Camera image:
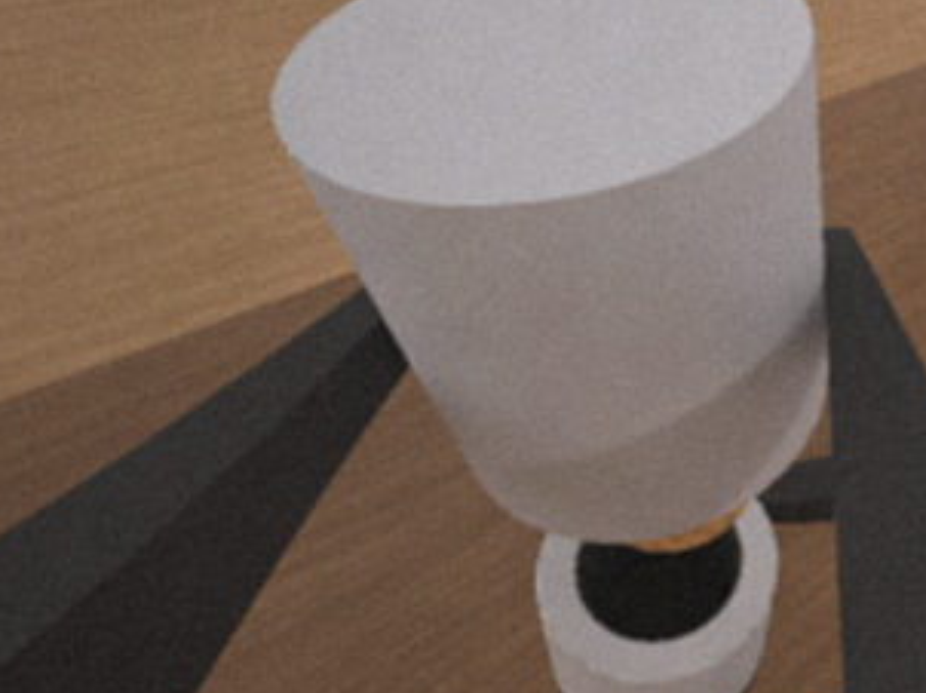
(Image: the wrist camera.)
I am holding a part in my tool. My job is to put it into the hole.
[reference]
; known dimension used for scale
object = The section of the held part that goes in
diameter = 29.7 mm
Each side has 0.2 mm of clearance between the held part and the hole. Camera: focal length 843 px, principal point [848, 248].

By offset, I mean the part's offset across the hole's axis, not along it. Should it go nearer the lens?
Yes
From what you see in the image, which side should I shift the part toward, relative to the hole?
The left
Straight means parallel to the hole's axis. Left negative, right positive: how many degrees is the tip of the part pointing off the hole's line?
9°
